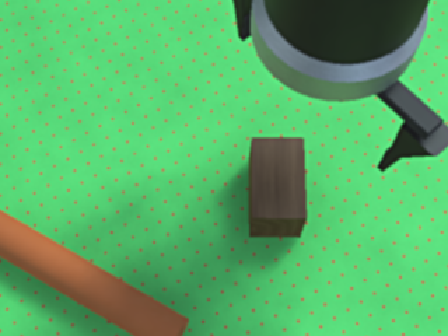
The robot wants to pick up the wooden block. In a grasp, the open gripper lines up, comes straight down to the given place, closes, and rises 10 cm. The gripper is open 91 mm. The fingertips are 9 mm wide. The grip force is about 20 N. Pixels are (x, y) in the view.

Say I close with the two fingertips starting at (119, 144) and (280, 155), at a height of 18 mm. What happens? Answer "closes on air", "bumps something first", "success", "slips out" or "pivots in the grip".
bumps something first
